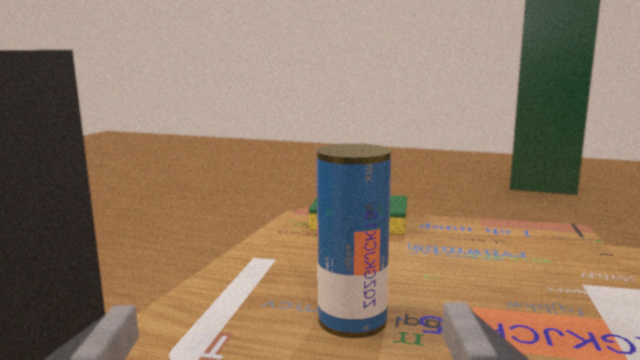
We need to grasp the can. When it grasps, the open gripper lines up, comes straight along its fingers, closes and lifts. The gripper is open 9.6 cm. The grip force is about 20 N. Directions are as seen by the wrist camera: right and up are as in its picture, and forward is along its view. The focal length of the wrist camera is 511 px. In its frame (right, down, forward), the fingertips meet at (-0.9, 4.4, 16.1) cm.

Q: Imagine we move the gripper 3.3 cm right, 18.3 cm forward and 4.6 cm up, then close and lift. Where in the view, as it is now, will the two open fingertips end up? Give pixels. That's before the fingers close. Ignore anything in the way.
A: (283, 178) and (426, 177)

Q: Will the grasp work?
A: No.
